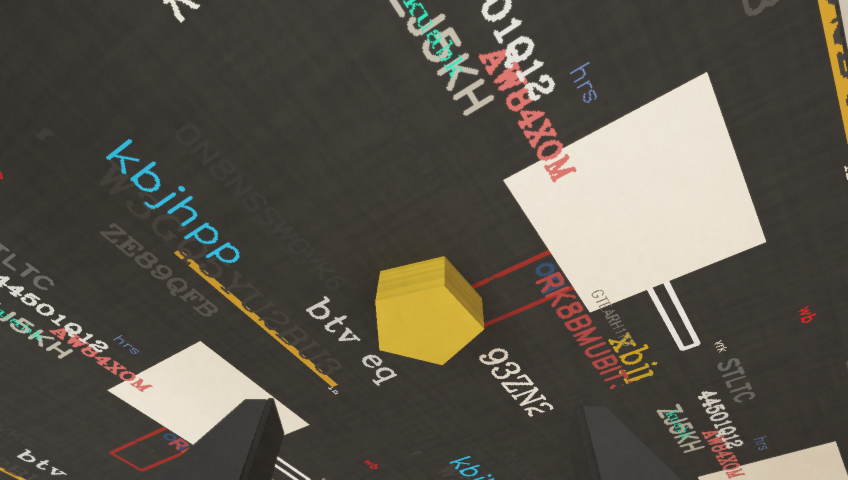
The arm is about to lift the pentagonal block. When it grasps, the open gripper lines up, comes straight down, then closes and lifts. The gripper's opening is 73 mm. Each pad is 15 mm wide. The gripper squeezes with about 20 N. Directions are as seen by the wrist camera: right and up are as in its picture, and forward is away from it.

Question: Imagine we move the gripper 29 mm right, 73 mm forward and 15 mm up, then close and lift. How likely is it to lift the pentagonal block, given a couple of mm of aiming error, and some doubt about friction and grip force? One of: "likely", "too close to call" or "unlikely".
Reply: unlikely

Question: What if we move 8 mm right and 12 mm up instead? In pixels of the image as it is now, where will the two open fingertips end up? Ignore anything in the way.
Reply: [311, 367] and [603, 373]

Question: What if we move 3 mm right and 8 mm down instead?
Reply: [292, 448] and [583, 455]
